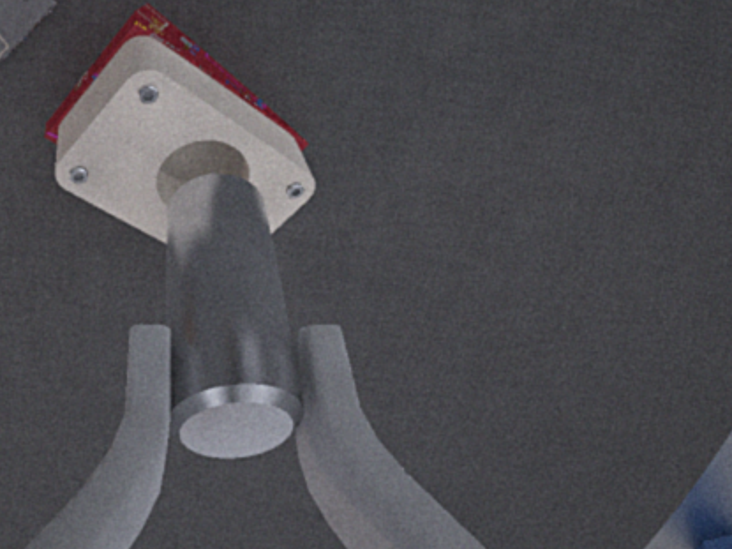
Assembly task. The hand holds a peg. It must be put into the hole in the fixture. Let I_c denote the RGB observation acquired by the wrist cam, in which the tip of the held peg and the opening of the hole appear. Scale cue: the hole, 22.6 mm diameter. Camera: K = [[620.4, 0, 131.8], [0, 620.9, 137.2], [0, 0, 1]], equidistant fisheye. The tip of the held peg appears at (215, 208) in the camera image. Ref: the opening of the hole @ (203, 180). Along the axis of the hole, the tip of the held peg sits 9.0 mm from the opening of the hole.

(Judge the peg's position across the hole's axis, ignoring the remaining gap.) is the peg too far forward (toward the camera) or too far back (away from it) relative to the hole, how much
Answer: too far back, 2 mm
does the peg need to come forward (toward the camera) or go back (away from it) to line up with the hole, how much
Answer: forward, 2 mm
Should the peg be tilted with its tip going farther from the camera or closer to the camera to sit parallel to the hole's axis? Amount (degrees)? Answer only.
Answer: Closer, 2°
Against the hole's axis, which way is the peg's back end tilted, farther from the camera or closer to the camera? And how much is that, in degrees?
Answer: Closer, 2°
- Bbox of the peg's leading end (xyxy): [175, 175, 255, 238]
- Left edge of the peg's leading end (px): (176, 215)
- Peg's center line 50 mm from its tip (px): (233, 394)
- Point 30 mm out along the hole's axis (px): (225, 270)
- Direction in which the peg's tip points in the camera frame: [0.04, -0.54, 0.84]
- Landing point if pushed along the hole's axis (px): (209, 184)
